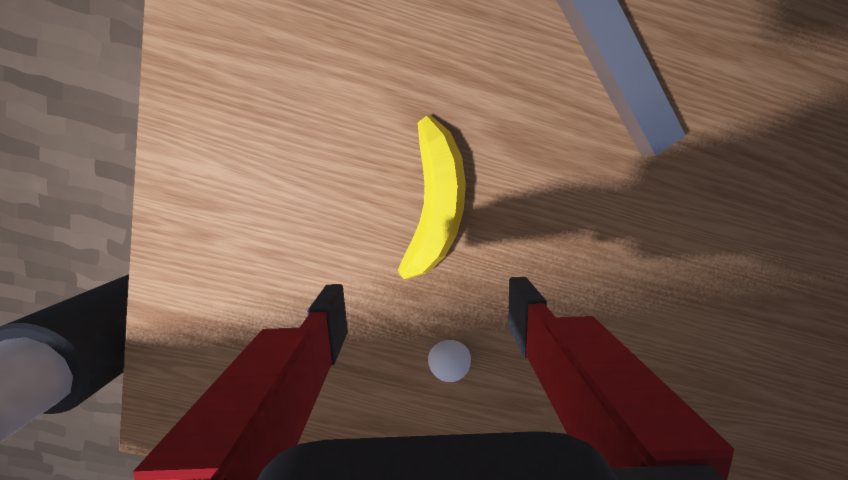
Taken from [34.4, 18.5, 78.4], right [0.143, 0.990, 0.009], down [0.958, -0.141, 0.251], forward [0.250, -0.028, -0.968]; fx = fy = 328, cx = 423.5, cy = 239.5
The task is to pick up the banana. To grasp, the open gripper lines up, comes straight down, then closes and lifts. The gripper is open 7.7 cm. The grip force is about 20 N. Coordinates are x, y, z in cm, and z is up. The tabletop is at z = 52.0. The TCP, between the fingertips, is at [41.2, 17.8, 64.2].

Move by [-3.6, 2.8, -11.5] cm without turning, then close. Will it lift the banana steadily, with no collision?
Yes.

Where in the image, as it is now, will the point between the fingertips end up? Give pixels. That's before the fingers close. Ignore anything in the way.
[453, 194]
